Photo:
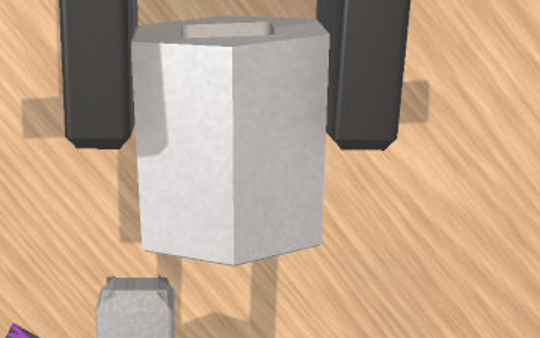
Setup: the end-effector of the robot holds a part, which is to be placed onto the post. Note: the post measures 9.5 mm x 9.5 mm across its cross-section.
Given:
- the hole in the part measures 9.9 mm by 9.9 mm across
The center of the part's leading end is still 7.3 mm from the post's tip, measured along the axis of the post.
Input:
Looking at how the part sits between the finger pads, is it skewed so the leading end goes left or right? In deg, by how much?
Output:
right, 2 deg
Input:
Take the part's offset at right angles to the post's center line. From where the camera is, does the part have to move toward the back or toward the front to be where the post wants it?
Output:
back
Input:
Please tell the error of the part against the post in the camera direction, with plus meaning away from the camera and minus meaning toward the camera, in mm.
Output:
-3 mm
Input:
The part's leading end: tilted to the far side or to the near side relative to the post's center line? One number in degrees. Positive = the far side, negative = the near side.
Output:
4
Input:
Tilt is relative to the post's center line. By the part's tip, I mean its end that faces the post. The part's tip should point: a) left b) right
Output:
a
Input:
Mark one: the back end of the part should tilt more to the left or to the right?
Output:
right
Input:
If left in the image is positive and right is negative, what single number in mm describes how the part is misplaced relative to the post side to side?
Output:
-11 mm
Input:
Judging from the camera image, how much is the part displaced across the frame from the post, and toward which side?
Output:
11 mm toward the right
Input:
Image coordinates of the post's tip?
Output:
(135, 283)
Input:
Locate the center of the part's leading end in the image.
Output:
(229, 232)
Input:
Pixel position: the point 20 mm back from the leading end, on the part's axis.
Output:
(227, 53)
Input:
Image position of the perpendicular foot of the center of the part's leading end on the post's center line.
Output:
(134, 225)
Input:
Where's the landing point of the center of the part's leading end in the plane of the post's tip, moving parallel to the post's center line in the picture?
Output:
(227, 291)
